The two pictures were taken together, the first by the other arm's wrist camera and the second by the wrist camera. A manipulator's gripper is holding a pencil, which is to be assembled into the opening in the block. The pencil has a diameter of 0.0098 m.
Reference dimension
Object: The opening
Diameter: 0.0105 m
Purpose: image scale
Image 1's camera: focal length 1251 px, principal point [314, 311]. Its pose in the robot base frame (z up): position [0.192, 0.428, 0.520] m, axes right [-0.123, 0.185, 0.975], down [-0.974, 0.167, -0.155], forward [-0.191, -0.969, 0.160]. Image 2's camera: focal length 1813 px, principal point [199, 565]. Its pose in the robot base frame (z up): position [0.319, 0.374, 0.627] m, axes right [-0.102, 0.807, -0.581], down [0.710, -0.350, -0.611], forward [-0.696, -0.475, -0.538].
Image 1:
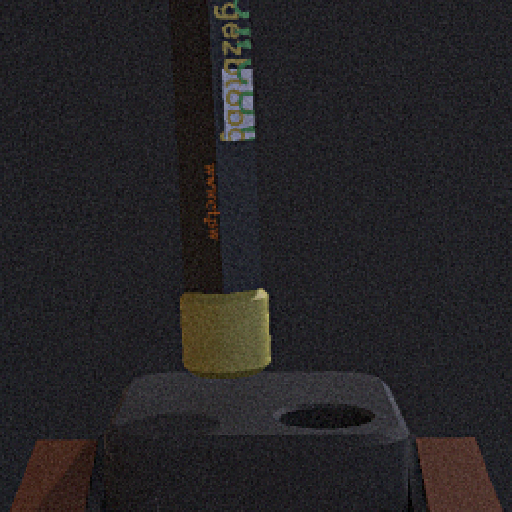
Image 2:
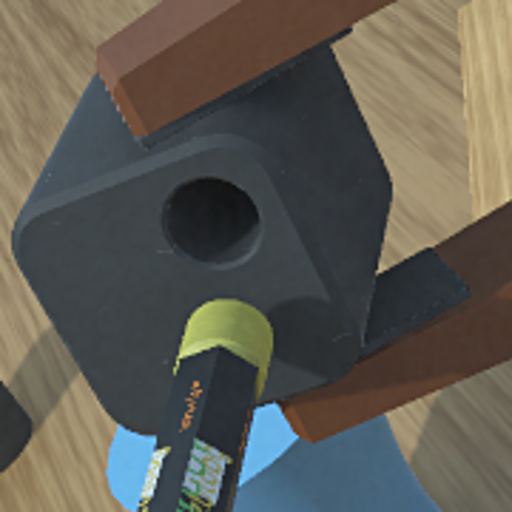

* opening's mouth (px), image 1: [323, 415]
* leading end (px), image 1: [227, 371]
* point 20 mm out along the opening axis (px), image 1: [325, 239]
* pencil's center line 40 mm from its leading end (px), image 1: [209, 10]
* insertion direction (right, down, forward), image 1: [-0.01, 0.99, 0.17]
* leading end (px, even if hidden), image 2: [231, 331]
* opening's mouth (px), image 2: [212, 223]
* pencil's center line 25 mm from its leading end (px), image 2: [196, 469]
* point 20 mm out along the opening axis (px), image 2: [178, 318]
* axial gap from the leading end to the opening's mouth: 5 mm
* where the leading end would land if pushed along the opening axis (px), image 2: [237, 310]
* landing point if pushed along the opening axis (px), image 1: [227, 411]
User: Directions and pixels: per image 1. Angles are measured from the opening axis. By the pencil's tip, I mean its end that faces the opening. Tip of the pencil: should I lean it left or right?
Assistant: Left.
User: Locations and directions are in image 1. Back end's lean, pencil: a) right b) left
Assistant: b
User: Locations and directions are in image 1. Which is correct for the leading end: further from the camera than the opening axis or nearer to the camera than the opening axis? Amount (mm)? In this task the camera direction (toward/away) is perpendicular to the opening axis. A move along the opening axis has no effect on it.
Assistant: further, 2 mm
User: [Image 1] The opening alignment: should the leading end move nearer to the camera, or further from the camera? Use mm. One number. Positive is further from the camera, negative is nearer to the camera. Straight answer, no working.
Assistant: -2
